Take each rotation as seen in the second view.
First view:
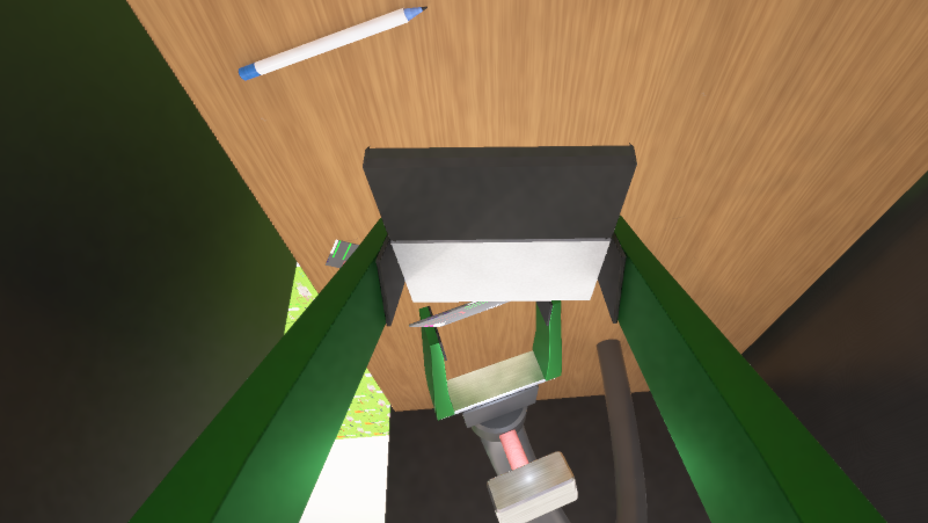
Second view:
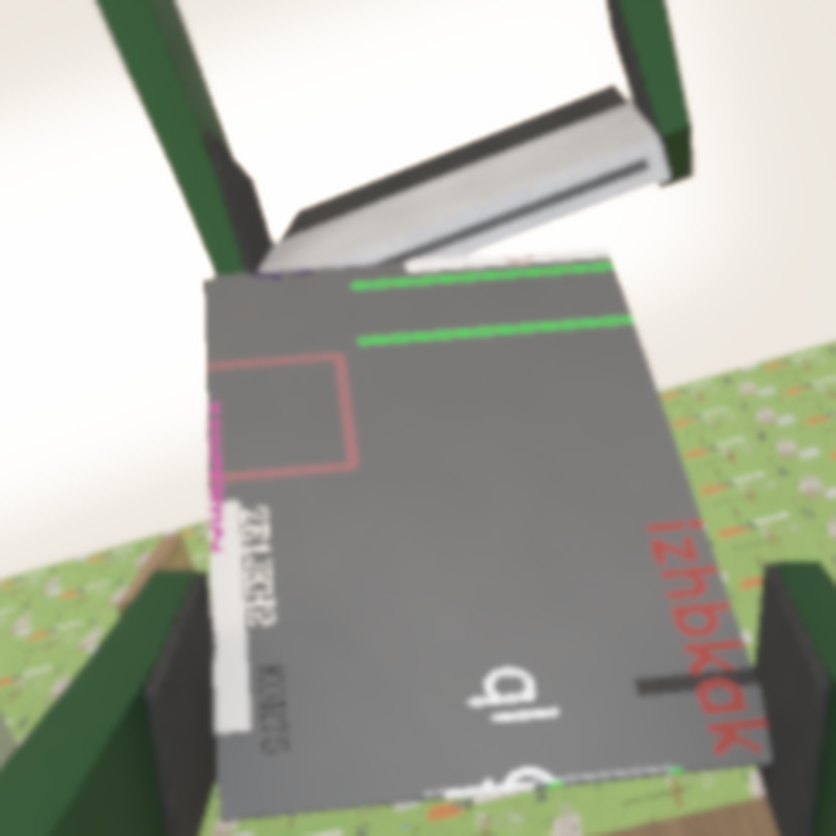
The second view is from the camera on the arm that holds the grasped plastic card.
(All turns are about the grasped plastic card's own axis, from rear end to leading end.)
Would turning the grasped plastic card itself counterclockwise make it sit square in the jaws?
yes
